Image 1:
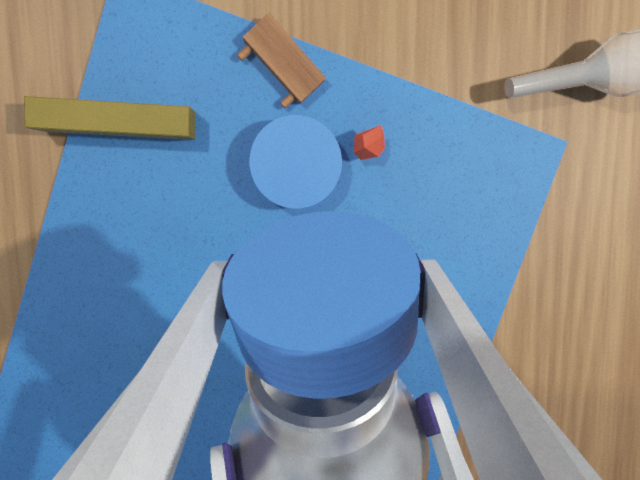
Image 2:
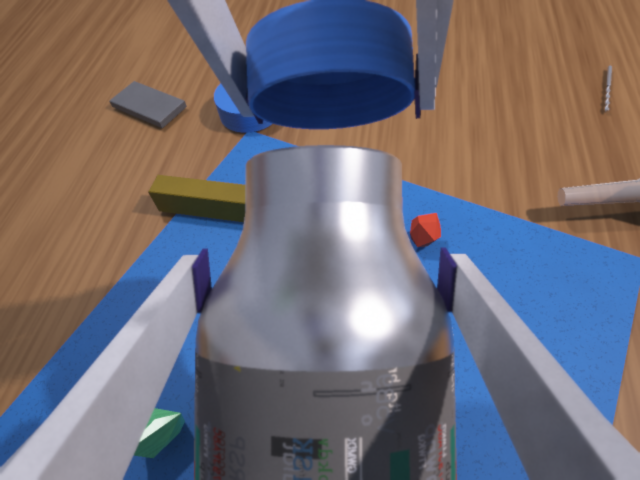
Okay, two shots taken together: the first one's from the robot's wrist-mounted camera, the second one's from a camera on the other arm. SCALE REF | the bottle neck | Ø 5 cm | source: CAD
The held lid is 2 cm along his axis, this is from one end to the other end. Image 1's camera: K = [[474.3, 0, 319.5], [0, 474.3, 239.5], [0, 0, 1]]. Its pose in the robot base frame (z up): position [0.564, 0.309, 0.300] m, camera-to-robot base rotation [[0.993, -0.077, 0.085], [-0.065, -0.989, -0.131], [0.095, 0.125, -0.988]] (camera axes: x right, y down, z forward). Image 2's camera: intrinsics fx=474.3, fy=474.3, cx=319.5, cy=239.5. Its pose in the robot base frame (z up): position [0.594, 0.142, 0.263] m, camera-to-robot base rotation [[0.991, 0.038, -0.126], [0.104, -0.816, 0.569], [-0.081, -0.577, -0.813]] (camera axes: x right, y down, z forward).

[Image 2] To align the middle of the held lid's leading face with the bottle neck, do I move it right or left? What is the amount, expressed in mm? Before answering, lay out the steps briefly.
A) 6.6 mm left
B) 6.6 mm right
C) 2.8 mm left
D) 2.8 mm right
Leading end at (331, 104), bottle neck at (323, 163)
Gap along the axis ≈ 19.4 mm
Pushed straight on, it lands at (332, 163)
Its miss has a component of 8.5 px right
Scale that way ≈ 3.08 px/mm
Offset = 8.5 / 3.08 = 2.8 mm
Answer: C
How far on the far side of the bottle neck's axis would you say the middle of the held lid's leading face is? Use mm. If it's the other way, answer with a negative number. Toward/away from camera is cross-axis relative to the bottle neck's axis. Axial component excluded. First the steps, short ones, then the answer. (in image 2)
Image 2: leading end at (331, 104), bottle neck at (323, 163)
Image 1: leading end at (326, 318), bottle neck at (320, 359)
Let g be the gap along the axis, d the offset away from image 2's camera, and s the offset to the right in image 2
s ≈ 2.8 mm
In image 2 it looks 19.0 mm out along the axis: 0.98 g - 0.21 d = 19.0
In image 1 it looks 11.6 mm out along the axis: 0.59 g + 0.8 d + 0.12 s = 11.6
Solving: g = 19.3 mm, d = -0.2 mm
Answer: -0.2
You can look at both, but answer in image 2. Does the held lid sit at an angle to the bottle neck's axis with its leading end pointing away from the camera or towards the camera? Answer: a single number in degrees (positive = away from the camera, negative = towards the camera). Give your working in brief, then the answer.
Leading end at (331, 104)
20 mm back along its center line: (328, 45)
If it were straight, that would be at (331, 45)
The difference has a component of 0.3 px away from the camera
At about 1.41 px/mm, that's 0.3 / 1.41 = 0.2 mm
Its rear end leans asin(0.2 / 20) = 1° that way, so its leading end points towards the camera
Answer: -1
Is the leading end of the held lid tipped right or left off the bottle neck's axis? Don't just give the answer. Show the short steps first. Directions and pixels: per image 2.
Leading end at (331, 104)
20 mm back along its center line: (328, 45)
If it were straight, that would be at (331, 45)
The difference has a component of 2.9 px left
At about 3.04 px/mm, that's 2.9 / 3.04 = 1.0 mm
Its rear end leans asin(1.0 / 20) = 3° that way, so its leading end points right
Answer: Right
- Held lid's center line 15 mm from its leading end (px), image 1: (321, 283)
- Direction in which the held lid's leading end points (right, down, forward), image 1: [0.10, 0.76, 0.64]
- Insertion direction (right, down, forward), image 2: [0.00, 1.00, -0.05]
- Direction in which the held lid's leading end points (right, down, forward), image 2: [0.05, 1.00, -0.07]
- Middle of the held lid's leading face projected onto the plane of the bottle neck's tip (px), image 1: (329, 357)
